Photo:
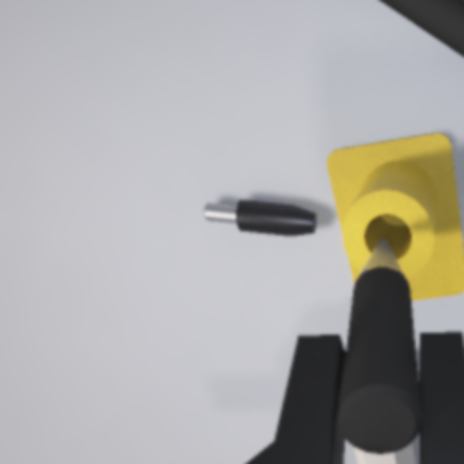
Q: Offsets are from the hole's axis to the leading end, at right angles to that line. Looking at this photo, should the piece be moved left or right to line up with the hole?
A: It should be moved right.

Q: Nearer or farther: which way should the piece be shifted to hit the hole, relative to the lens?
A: Farther

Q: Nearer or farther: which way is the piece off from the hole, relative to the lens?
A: Nearer

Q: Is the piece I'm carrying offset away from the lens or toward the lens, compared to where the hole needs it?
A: It's offset toward the lens.

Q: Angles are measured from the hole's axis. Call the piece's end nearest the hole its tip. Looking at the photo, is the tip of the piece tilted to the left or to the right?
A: To the left.

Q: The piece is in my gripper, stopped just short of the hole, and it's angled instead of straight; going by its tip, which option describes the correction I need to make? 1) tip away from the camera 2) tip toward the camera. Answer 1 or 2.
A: 2

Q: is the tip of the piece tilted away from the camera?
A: yes
